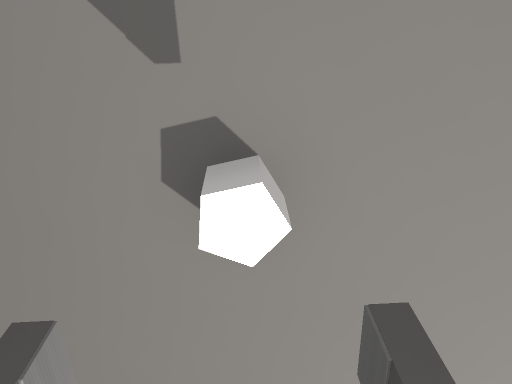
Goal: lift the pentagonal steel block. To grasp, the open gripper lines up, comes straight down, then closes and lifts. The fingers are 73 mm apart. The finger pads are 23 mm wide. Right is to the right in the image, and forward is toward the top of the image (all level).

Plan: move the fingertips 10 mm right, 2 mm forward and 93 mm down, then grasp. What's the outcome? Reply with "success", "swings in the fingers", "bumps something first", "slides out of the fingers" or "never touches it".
success

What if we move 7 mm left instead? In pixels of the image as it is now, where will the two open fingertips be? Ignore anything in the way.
(40, 357) and (332, 341)

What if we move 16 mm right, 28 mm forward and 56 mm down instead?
(162, 169) and (369, 160)

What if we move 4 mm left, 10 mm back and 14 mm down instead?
(80, 342) and (329, 329)
